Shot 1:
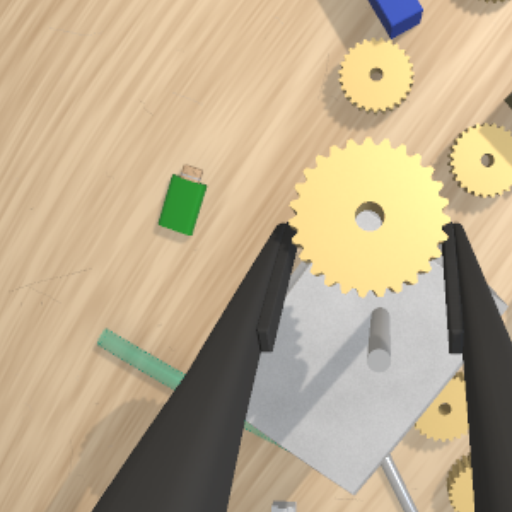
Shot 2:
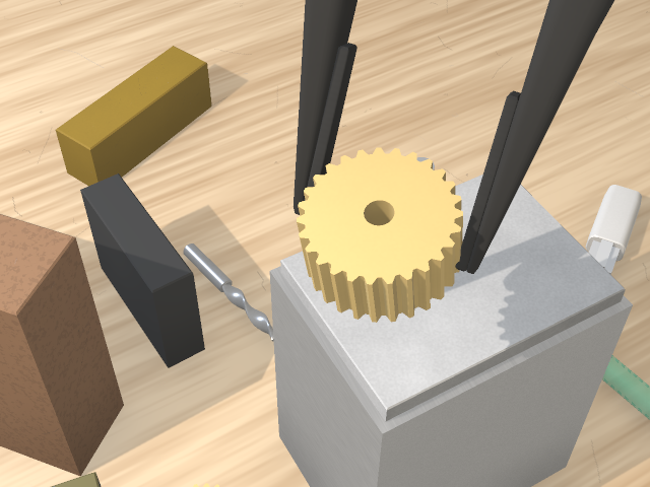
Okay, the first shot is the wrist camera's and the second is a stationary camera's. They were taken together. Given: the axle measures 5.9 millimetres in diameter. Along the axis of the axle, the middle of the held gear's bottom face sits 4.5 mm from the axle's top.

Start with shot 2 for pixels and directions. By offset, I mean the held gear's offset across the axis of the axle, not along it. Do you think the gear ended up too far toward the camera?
Yes
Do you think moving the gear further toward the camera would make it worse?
Yes
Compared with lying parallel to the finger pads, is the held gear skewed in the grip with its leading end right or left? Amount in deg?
5 degrees right
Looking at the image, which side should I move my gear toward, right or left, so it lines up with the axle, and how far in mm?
Right, 6.7 mm
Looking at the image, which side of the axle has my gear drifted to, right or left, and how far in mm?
Left, 6.7 mm
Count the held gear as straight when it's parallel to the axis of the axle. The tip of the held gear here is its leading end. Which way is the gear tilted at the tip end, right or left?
Right
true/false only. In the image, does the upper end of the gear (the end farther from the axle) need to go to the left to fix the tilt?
false
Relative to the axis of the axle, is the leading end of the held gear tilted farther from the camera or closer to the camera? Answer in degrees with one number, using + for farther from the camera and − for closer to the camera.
9
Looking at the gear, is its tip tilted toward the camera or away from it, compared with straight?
away
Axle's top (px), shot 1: (379, 360)
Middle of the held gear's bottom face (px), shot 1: (368, 223)
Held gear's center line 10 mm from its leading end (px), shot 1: (369, 219)
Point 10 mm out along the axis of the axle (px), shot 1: (378, 372)
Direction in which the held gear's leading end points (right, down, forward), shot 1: [-0.08, 0.10, 0.99]
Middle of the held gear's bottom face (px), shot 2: (383, 253)
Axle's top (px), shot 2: (422, 165)
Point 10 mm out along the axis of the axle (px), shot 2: (425, 134)
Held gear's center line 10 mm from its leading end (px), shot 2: (380, 227)
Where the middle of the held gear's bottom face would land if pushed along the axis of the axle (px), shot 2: (382, 267)
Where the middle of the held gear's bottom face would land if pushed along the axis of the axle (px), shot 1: (368, 222)
